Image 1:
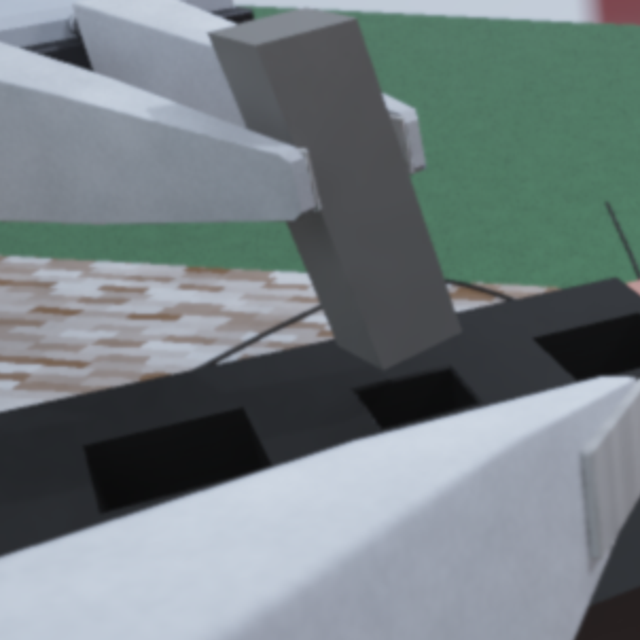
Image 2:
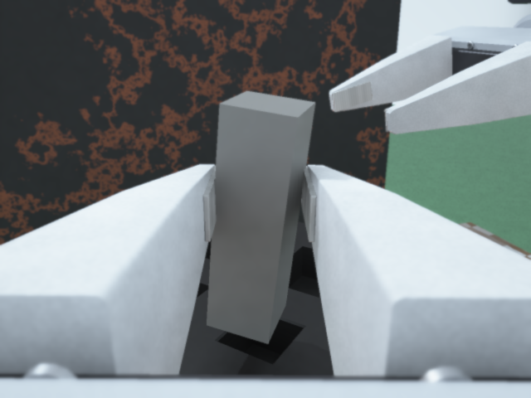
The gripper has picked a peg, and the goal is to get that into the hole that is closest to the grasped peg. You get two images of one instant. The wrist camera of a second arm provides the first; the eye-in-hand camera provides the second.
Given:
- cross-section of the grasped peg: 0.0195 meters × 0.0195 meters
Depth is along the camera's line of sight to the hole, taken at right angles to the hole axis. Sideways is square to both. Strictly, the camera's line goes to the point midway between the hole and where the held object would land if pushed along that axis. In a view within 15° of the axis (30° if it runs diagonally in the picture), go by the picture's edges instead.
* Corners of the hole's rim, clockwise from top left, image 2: (217, 339), (252, 308), (303, 326), (272, 362)
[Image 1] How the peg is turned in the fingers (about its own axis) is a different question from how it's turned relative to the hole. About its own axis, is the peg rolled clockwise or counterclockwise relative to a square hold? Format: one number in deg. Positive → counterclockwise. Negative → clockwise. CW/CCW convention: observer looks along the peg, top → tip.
-18
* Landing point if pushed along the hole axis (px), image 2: (248, 344)
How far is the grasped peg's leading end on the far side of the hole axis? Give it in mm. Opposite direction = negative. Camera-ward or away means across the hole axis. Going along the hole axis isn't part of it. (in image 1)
6.9
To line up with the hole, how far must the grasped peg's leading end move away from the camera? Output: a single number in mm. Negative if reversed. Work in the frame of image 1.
-6.9
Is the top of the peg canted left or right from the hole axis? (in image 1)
Left
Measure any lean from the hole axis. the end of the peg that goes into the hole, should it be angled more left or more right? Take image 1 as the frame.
left
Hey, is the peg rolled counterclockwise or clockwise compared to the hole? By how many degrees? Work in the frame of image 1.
Counterclockwise, 14°
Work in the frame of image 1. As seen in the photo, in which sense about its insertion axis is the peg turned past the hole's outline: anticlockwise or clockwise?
anticlockwise
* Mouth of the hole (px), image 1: (416, 395)
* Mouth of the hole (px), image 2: (261, 333)
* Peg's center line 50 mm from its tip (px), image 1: (316, 115)
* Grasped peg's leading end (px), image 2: (247, 314)
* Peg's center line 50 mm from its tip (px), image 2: (263, 165)
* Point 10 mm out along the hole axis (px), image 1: (408, 355)
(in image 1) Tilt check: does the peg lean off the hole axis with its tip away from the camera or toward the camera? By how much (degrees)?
Away, 1°
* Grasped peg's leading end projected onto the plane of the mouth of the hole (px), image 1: (409, 382)
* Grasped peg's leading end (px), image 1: (399, 338)
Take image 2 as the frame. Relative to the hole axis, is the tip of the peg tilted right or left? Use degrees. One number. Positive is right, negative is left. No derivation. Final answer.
-6
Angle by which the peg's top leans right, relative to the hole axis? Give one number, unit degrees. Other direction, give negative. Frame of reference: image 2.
6
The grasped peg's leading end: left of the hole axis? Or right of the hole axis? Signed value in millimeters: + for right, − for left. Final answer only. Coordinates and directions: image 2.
-4.3
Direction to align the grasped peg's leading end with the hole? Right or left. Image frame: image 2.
Right
